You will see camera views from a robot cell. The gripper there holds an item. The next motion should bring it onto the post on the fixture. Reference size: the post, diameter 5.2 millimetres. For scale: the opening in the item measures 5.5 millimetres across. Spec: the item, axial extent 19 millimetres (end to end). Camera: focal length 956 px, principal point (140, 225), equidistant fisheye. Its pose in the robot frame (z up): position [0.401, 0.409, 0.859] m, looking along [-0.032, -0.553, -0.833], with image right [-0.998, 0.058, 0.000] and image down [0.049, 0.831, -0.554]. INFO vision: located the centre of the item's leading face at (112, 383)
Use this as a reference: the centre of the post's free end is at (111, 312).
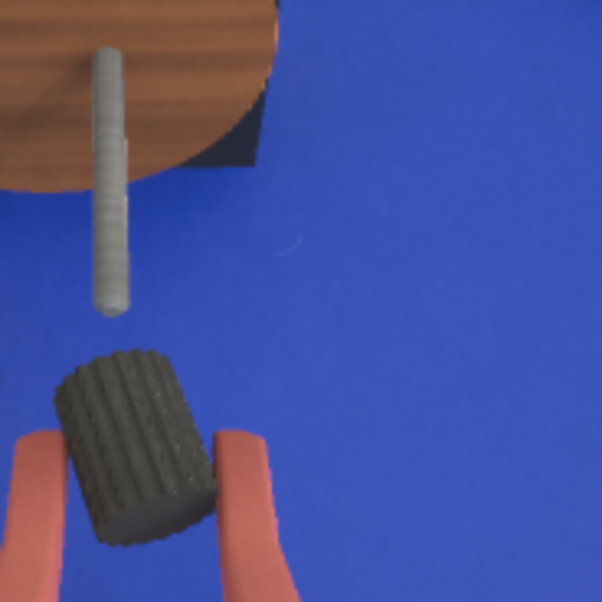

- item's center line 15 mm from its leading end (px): (149, 487)
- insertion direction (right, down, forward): [-0.03, -0.83, 0.55]
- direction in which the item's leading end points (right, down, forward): [-0.31, -0.75, 0.59]
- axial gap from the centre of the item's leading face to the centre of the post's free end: 13.6 mm
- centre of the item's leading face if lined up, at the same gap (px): (113, 402)
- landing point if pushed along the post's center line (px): (110, 291)

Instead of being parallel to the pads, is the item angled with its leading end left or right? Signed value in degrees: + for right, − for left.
-18

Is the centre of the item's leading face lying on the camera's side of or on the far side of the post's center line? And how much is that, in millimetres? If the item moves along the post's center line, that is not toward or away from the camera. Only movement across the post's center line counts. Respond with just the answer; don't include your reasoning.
camera's side, 6.0 mm

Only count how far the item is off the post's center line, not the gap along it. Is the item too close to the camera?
Yes.

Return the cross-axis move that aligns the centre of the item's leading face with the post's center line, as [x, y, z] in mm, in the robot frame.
[0.0, 0.0, -6.0]

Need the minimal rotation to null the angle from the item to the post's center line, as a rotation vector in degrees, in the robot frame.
[-5, 0, -16]

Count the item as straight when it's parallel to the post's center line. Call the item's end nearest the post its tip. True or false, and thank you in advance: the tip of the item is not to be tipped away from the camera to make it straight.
True

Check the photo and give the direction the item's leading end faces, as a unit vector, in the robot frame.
[0.25, -0.97, -0.08]

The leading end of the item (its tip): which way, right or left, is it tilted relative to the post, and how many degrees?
Left, 16°

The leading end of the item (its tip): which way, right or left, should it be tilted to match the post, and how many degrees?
Right, 16°
